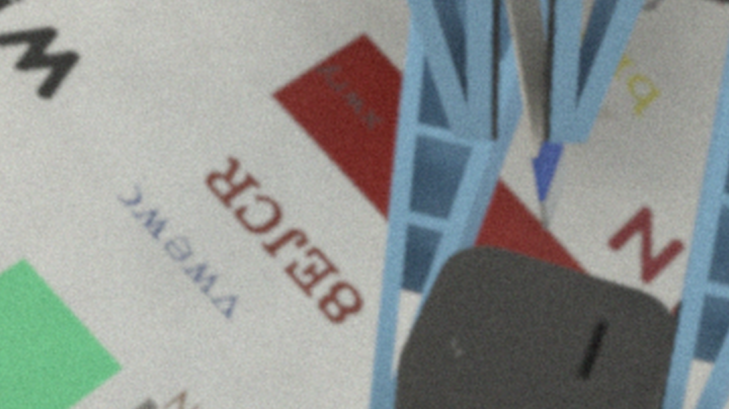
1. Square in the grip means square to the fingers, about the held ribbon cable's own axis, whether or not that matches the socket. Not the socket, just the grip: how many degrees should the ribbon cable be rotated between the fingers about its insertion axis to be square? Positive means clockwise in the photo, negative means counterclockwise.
-15°
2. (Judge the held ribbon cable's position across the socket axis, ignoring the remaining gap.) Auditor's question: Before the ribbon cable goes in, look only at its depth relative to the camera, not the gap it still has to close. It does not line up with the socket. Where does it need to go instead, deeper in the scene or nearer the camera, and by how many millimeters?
Nearer the camera, 9.6 mm
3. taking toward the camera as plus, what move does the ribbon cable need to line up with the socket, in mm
+9.6 mm
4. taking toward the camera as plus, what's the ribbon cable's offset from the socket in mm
-9.6 mm
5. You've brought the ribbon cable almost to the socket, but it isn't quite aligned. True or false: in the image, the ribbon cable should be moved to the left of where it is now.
False
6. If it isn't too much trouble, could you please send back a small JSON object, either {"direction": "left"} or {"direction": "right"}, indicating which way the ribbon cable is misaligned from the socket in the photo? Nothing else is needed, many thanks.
{"direction": "left"}
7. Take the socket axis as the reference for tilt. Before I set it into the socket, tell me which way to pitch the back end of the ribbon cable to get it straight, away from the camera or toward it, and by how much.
Away from the camera by 3°
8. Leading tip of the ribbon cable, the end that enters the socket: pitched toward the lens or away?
Away
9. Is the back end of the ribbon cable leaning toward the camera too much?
Yes
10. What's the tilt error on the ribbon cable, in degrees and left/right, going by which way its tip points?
12° right
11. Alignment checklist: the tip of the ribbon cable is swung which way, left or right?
right
